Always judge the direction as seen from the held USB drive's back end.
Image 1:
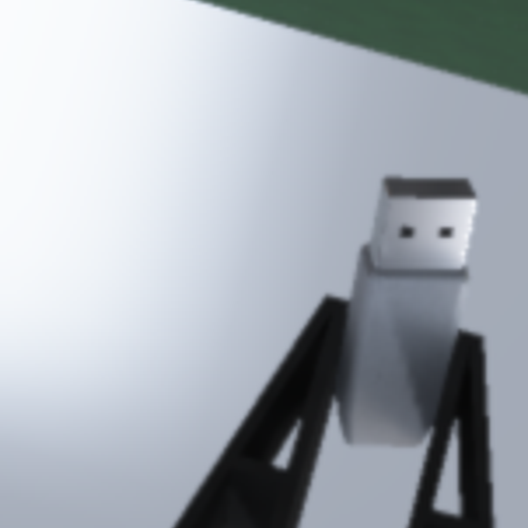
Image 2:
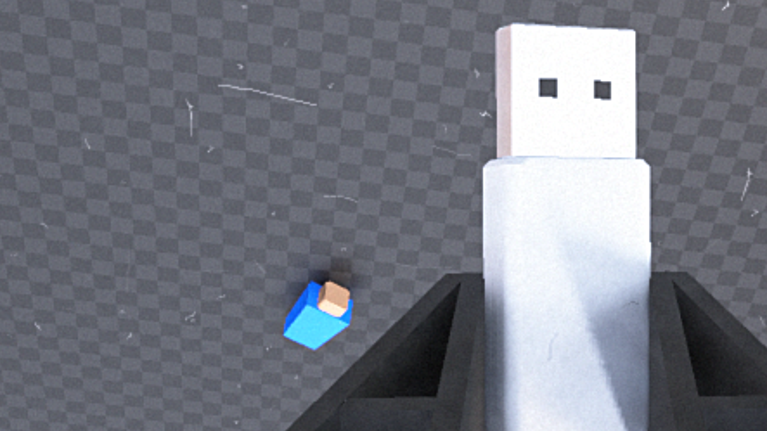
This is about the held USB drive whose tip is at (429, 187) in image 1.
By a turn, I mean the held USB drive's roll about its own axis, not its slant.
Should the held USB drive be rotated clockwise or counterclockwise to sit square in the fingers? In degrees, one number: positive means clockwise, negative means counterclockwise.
-23
